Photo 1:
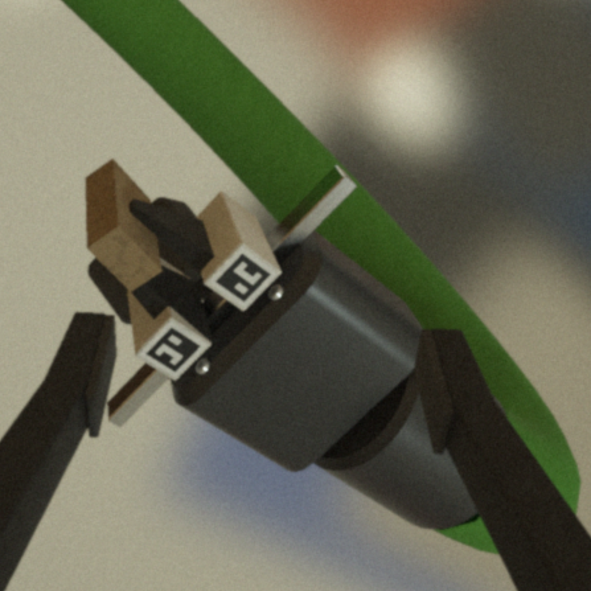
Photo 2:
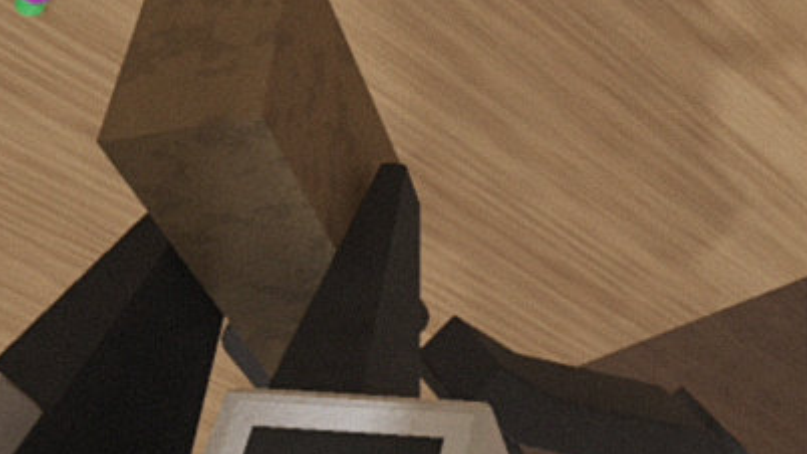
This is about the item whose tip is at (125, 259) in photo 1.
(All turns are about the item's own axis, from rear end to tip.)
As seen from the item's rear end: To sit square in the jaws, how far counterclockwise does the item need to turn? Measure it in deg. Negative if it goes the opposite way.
-12

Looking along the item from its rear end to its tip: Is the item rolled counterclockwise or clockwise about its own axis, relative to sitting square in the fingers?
Counterclockwise
